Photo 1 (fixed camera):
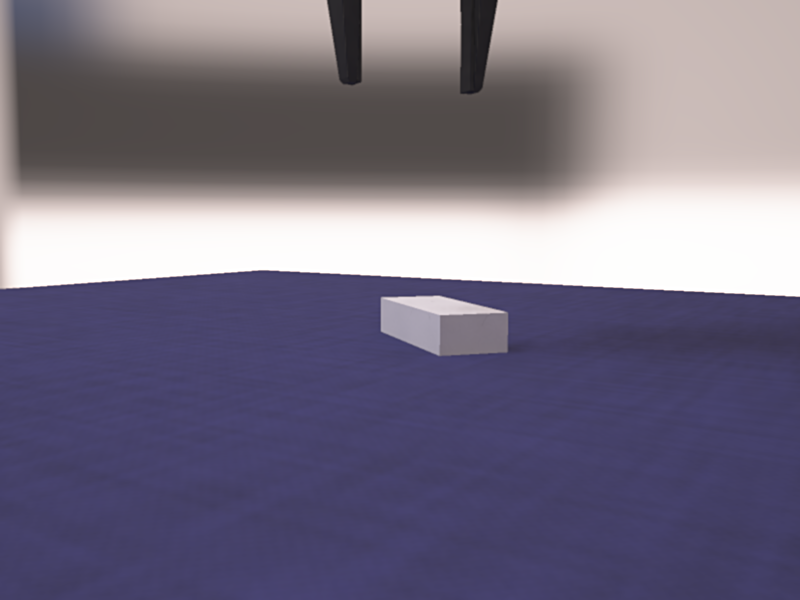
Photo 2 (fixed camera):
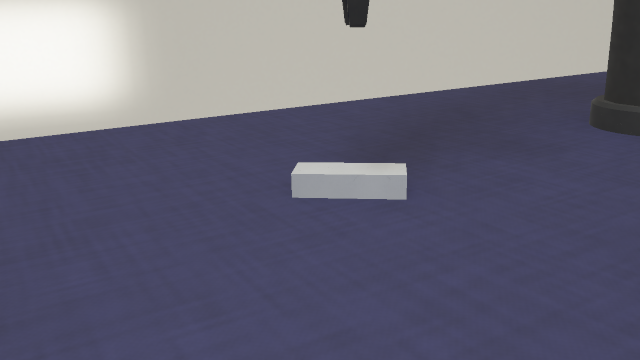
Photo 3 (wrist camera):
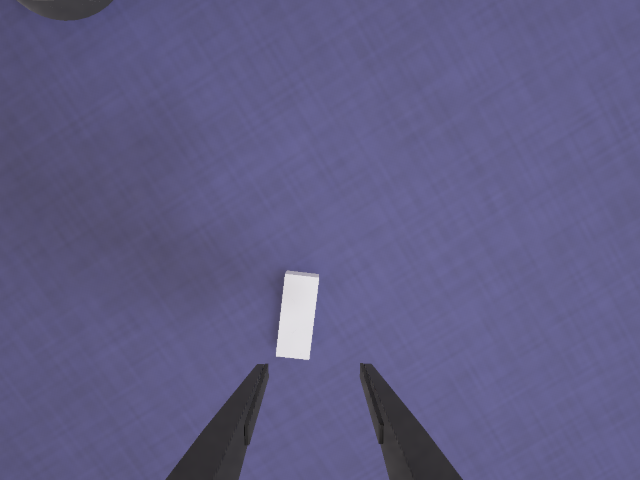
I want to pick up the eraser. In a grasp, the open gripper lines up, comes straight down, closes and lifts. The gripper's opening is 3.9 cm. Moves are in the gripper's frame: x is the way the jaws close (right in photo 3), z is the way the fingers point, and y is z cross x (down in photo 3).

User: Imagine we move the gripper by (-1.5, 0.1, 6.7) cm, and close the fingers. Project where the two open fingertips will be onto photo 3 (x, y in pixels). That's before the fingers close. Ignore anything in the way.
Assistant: (262, 317) and (321, 317)

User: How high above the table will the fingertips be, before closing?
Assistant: 1.6 cm

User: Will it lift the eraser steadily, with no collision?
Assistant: No.

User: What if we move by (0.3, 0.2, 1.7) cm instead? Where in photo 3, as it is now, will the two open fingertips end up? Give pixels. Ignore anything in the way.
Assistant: (281, 356) and (361, 356)

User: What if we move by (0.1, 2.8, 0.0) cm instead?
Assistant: (272, 431) and (361, 430)

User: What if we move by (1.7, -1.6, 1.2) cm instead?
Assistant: (308, 323) and (391, 323)

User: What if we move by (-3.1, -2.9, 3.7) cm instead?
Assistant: (222, 283) and (293, 283)

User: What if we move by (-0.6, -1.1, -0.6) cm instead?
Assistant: (249, 352) and (346, 352)

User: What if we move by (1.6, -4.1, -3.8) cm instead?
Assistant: (302, 302) and (438, 302)
